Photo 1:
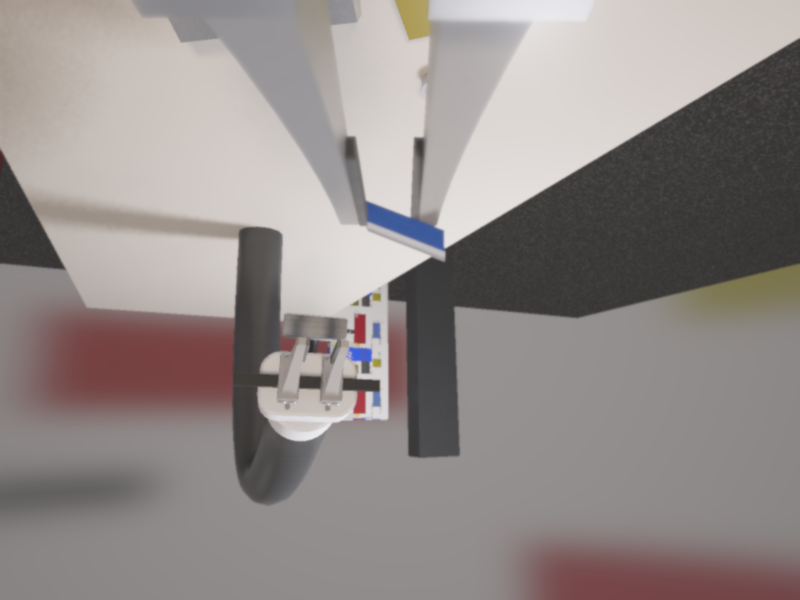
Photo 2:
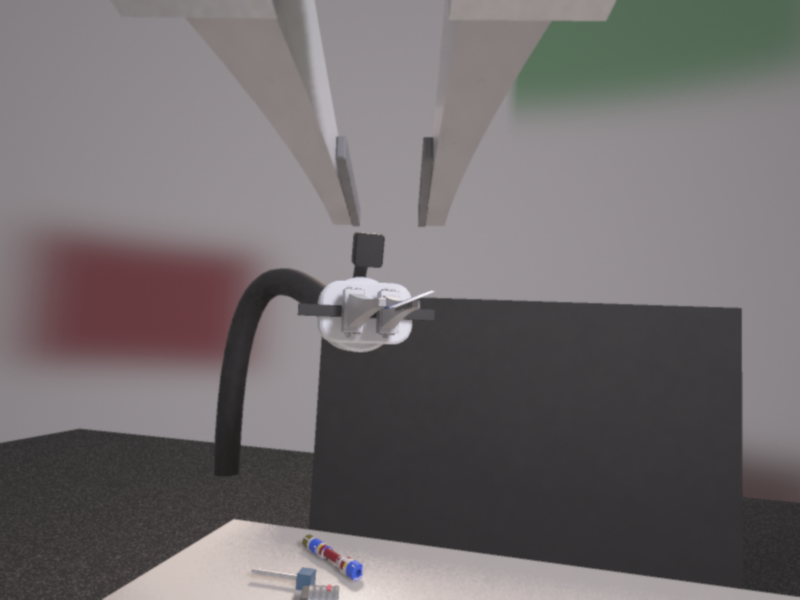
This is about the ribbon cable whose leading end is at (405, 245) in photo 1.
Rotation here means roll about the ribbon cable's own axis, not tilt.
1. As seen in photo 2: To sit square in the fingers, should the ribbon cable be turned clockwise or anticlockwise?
Clockwise
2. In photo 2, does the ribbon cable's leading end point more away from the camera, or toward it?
Toward
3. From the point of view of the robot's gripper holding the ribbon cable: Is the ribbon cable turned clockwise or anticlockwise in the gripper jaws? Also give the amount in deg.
Clockwise, 23.3°
